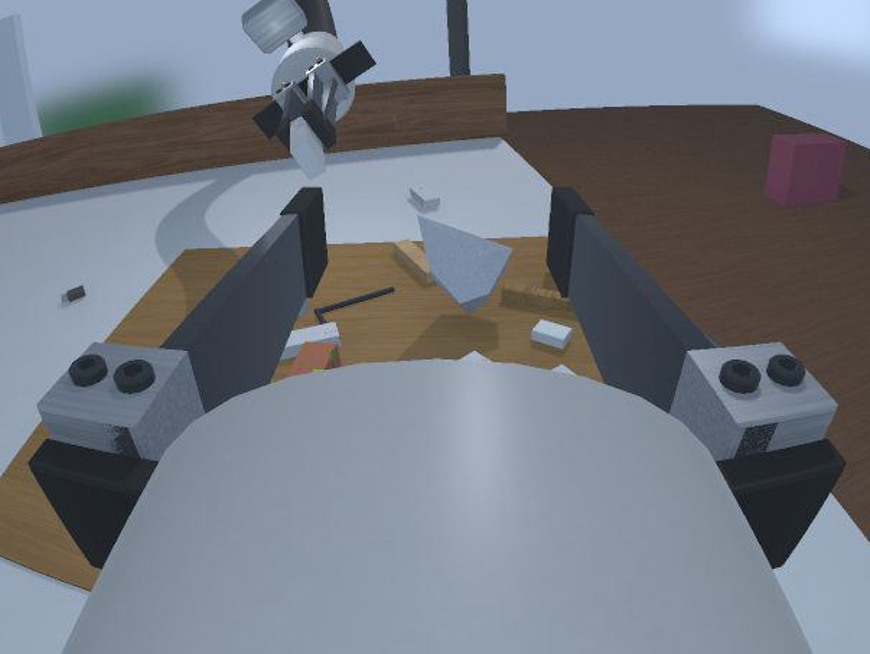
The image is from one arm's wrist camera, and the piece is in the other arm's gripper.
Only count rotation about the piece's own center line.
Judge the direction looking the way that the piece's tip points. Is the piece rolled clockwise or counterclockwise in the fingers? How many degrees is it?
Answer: counterclockwise, 5°

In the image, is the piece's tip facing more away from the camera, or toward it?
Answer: toward

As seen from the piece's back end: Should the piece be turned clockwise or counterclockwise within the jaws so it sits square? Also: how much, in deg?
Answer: clockwise, 5°
